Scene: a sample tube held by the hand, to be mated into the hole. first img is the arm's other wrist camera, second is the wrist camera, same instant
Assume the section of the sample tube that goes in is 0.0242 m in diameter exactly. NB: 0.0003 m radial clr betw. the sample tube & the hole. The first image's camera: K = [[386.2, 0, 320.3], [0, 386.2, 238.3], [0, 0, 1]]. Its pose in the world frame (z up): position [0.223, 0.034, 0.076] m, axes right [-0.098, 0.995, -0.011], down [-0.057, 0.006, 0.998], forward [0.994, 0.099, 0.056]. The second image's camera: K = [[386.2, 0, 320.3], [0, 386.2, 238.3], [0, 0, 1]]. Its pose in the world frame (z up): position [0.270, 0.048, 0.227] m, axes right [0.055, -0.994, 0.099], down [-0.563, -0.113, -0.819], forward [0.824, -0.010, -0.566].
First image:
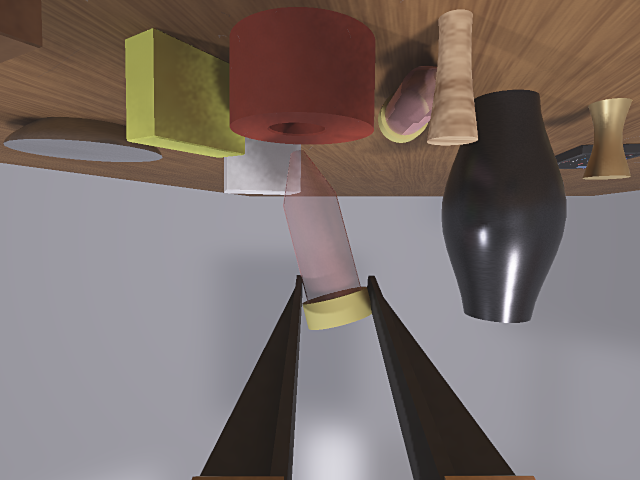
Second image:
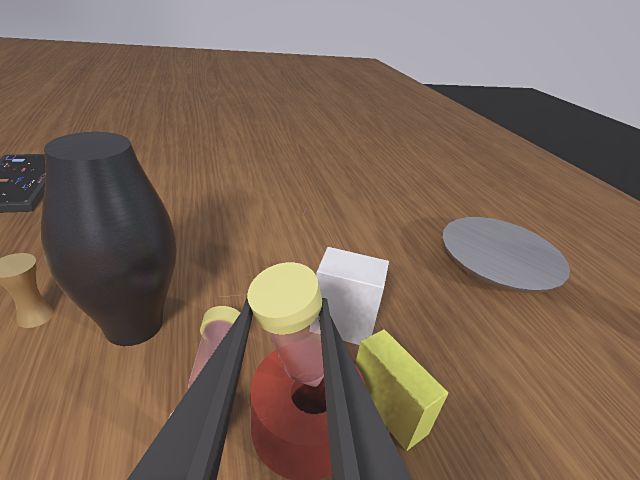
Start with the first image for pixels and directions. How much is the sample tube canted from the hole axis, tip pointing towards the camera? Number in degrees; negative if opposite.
-7
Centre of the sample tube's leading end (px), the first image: [297, 152]
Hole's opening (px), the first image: [297, 129]
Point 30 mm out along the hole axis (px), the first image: [296, 197]
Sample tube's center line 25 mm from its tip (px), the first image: [311, 206]
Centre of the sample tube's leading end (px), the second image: [314, 381]
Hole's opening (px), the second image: [313, 392]
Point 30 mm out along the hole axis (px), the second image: [318, 356]
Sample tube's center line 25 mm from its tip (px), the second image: [306, 356]
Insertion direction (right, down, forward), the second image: [-0.10, 0.82, 0.57]
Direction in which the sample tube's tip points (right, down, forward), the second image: [0.16, 0.74, 0.66]
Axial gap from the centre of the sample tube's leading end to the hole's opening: 10.0 mm
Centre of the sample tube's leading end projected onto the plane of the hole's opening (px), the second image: [313, 392]
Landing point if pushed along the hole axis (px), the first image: [297, 129]
